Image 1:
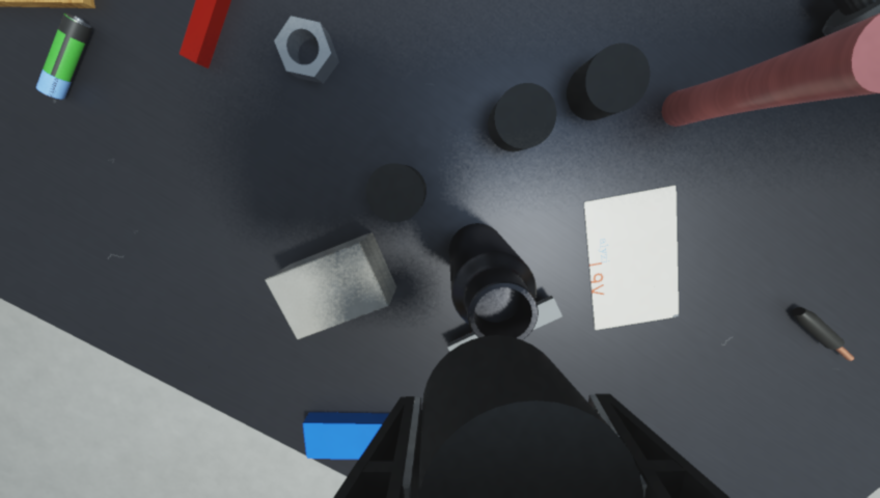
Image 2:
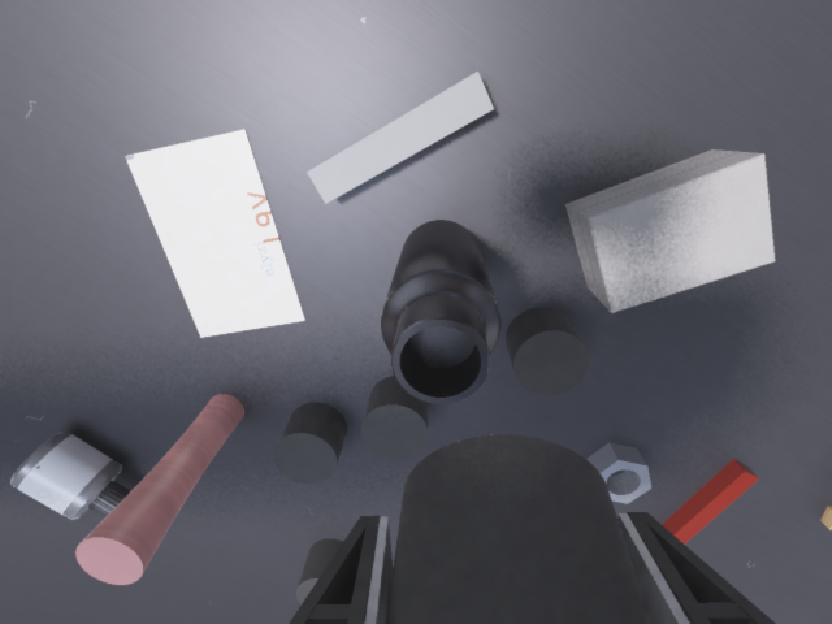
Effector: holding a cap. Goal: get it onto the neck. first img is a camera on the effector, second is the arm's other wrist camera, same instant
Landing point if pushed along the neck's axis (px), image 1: (475, 315)
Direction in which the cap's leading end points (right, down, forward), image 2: [0.10, -0.53, 0.84]
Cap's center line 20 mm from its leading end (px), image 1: (520, 478)
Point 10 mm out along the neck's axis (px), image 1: (508, 328)
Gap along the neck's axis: 44.1 mm
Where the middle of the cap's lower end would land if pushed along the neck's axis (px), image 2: (479, 363)
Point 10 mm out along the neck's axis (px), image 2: (440, 384)
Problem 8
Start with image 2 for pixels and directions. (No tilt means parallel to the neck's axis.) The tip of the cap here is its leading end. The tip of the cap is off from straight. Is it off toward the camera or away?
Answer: toward
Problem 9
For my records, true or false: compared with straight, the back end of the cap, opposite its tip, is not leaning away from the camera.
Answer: False
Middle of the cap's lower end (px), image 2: (503, 503)
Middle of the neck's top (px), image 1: (503, 315)
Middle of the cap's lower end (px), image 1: (494, 405)
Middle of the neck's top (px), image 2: (440, 363)
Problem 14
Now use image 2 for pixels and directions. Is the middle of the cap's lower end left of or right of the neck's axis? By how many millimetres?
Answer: Right, 9.7 mm
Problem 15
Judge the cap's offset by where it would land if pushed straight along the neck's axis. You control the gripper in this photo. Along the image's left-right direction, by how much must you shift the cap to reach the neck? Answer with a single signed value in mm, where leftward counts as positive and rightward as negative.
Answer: +9.7 mm
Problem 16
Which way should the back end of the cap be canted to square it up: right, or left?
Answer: It should be canted right.
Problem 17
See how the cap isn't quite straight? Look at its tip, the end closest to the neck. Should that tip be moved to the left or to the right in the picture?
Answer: Left
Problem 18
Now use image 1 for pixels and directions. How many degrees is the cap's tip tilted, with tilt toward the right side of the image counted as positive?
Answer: -5°
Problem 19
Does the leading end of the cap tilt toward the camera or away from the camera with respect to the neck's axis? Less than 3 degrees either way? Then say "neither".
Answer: Away
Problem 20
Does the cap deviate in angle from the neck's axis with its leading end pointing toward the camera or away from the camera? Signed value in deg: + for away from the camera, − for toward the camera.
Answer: 8
